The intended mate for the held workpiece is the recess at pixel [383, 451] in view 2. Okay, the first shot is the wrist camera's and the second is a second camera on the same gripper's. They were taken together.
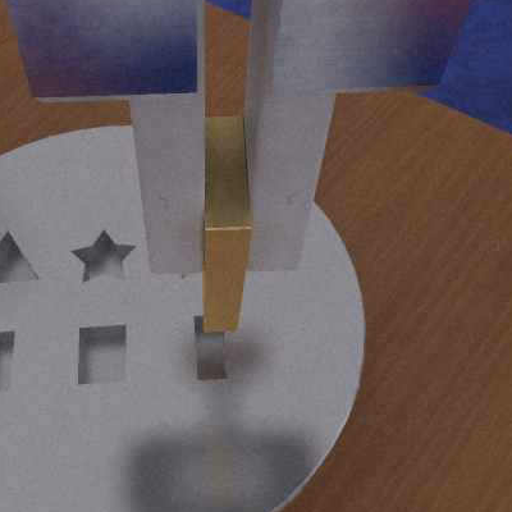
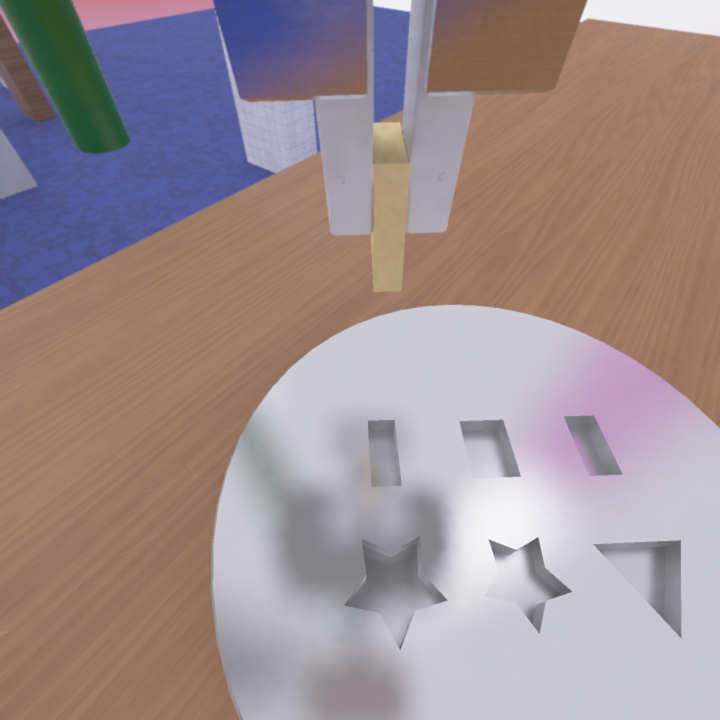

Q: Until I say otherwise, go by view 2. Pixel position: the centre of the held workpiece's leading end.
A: (385, 265)

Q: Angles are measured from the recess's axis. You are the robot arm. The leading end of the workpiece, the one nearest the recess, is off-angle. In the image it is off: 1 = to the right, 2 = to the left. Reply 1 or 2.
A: 1

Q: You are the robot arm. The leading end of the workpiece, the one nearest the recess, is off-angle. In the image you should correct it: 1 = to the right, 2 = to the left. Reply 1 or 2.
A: 2

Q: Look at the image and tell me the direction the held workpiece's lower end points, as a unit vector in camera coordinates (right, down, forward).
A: [0.02, 0.66, 0.75]

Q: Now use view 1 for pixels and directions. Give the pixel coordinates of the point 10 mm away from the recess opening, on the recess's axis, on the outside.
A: (209, 331)

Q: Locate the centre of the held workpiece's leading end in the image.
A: (218, 285)

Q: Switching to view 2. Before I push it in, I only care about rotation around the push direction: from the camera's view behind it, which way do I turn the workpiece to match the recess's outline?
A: Counterclockwise

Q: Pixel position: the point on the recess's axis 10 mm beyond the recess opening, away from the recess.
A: (385, 438)

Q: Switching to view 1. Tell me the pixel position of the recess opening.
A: (210, 346)

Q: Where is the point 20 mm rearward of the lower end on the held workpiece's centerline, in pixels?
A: (222, 218)

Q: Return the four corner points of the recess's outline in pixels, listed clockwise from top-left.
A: (193, 316), (222, 314), (227, 378), (197, 380)

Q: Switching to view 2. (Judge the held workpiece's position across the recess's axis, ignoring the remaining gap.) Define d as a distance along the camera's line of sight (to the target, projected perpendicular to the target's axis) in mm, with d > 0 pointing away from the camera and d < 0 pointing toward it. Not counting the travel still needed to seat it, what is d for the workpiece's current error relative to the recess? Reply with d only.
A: 21.8

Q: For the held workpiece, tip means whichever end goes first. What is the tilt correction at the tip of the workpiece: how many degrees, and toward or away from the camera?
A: 1.5° away from the camera

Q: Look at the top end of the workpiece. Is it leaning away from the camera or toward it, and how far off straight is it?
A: Away from the camera, 1.5 degrees

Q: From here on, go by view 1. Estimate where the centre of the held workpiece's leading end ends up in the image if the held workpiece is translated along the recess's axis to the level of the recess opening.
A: (218, 404)

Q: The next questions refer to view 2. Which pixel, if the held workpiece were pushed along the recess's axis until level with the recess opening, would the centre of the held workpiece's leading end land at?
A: (376, 399)

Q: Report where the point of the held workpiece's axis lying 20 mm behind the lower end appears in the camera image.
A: (386, 191)

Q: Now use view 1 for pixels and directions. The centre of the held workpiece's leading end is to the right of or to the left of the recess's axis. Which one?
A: Right

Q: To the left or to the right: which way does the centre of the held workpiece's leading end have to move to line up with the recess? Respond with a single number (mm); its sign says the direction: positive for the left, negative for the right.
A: 2.4
